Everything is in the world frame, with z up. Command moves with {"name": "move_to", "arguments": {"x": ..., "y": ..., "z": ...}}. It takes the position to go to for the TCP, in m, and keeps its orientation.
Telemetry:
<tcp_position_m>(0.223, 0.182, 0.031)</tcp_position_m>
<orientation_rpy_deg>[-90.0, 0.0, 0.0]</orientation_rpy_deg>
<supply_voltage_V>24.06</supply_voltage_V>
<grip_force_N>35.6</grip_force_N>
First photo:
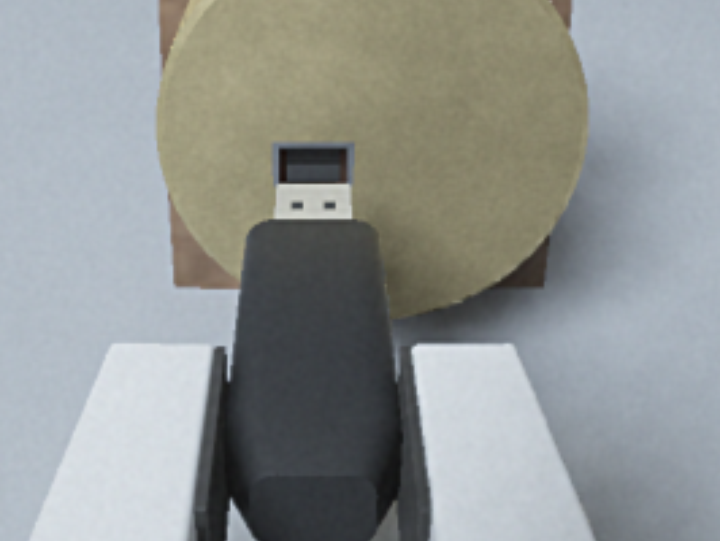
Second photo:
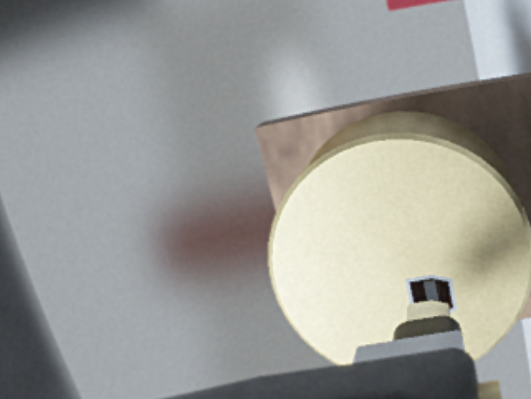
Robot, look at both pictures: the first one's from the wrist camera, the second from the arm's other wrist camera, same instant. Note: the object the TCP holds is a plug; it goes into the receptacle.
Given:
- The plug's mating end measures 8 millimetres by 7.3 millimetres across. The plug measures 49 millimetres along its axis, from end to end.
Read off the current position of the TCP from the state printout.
(0.223, 0.182, 0.031)
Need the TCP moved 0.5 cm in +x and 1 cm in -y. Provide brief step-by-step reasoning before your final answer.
Now at (0.223, 0.182, 0.031)
Move by (0.005, -0.010, 0.000)
x: 0.223 + 0.005 = 0.228
y: 0.182 - 0.010 = 0.172
z: 0.031 + 0.000 = 0.031
Answer: {"name": "move_to", "arguments": {"x": 0.228, "y": 0.172, "z": 0.031}}
